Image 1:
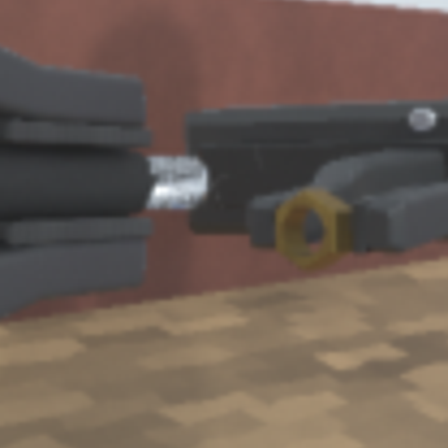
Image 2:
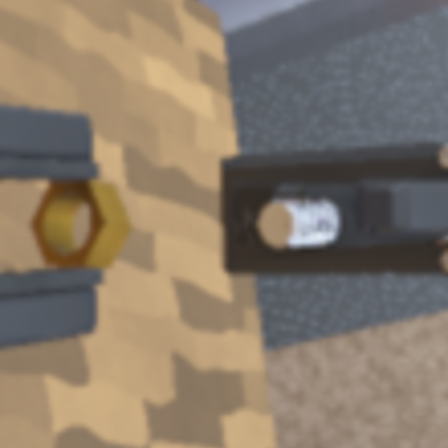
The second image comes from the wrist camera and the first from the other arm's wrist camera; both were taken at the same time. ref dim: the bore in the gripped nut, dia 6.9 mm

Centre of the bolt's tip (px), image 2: (277, 223)
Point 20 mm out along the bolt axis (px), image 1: (268, 182)
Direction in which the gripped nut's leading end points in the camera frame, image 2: [0.62, 0.12, 0.78]
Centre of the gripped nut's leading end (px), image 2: (95, 227)
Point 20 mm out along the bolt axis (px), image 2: (190, 226)
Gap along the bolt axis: 29.5 mm
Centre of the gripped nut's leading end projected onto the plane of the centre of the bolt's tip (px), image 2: (235, 223)
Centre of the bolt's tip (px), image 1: (186, 182)
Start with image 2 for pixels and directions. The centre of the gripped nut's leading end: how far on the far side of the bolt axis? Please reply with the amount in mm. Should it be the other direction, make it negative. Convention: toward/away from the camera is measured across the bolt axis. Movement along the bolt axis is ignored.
6.5
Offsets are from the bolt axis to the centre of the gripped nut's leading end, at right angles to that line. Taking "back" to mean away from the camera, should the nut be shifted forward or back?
forward
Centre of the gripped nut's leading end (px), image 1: (303, 230)
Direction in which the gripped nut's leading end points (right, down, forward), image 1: [-0.65, 0.00, -0.76]
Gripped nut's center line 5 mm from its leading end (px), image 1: (323, 229)
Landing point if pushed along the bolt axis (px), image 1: (188, 238)
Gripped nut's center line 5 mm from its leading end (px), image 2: (67, 223)
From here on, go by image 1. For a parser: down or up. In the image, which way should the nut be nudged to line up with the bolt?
up
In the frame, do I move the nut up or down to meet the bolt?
up
